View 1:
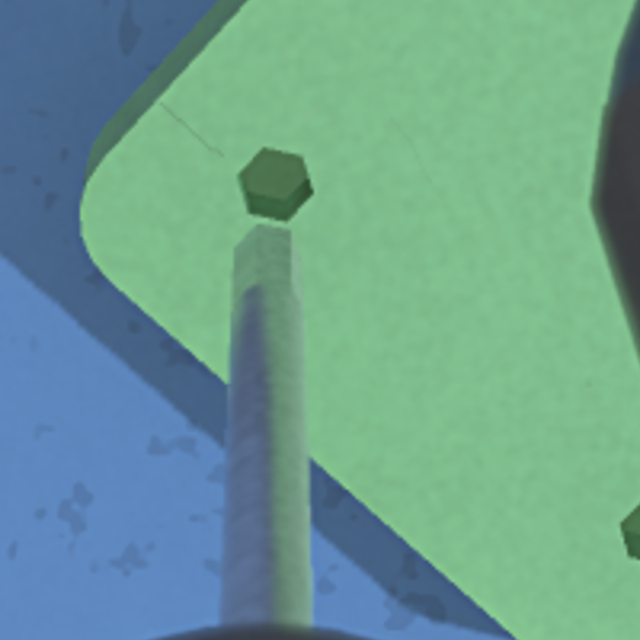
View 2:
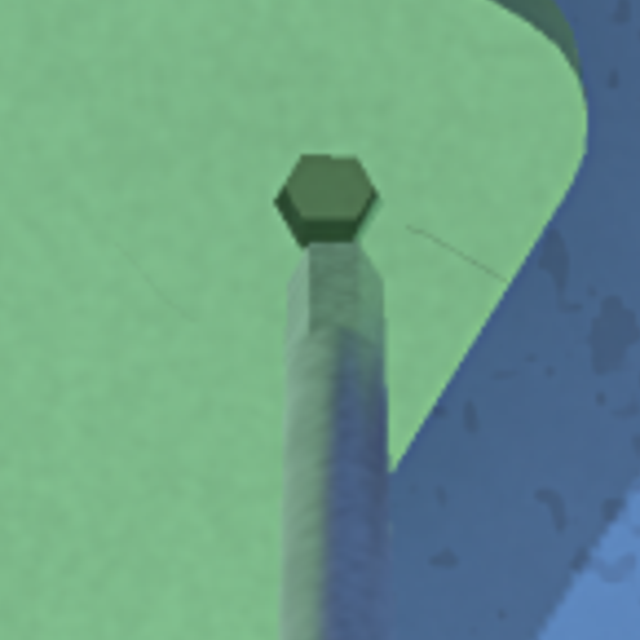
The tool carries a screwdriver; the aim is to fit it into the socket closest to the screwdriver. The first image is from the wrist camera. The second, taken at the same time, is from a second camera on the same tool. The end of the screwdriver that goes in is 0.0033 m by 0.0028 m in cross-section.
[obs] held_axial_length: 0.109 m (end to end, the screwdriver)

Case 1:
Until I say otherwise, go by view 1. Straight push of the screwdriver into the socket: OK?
Yes. It's lined up and straight, so slide it straight in.
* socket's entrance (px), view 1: (275, 184)
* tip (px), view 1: (268, 254)
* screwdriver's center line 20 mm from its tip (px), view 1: (267, 390)
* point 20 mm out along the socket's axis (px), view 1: (280, 309)
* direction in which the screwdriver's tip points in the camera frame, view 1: [0.01, -0.45, 0.89]
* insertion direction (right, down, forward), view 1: [0.00, -0.46, 0.89]
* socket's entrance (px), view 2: (328, 202)
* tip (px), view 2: (335, 281)
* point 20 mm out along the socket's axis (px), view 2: (319, 377)
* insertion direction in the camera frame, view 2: [0.00, -0.46, 0.89]
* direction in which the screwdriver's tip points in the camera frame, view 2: [-0.01, -0.47, 0.88]
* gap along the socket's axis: 10.8 mm
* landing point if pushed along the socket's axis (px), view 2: (339, 192)
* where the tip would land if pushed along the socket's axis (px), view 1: (265, 190)
